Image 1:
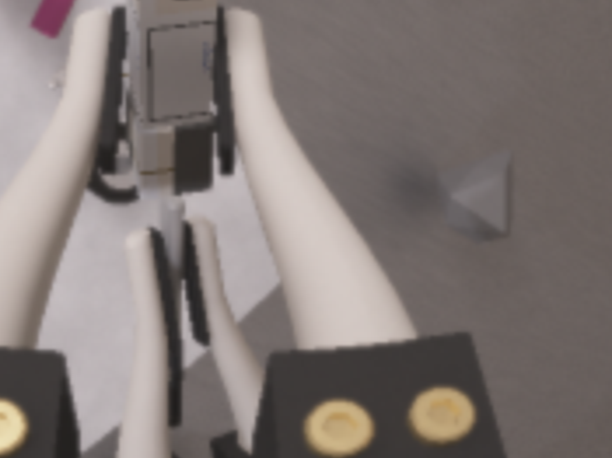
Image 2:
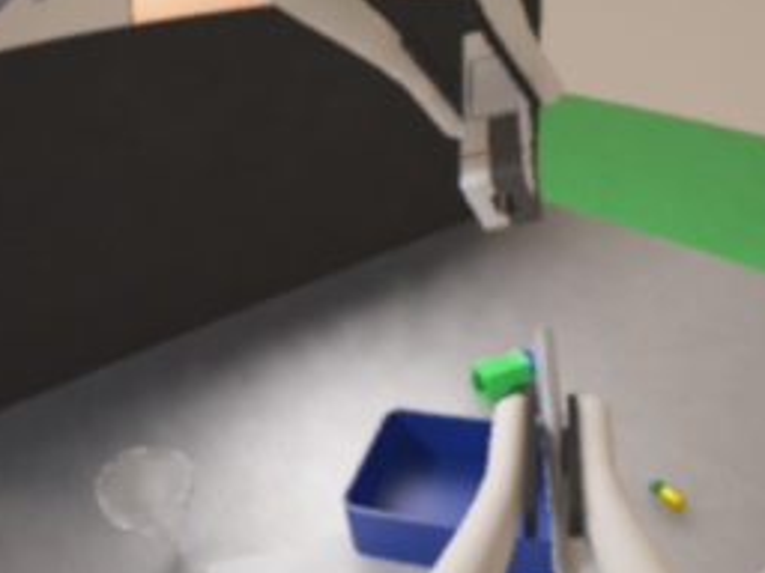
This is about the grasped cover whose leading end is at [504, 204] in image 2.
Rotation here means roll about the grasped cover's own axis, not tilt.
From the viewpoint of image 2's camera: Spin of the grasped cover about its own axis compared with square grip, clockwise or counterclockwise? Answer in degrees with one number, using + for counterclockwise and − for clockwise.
-11
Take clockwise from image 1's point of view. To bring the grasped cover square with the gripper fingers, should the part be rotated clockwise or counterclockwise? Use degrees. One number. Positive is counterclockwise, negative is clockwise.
-11
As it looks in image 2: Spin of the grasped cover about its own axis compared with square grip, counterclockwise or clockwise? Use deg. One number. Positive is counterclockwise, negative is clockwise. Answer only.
-11
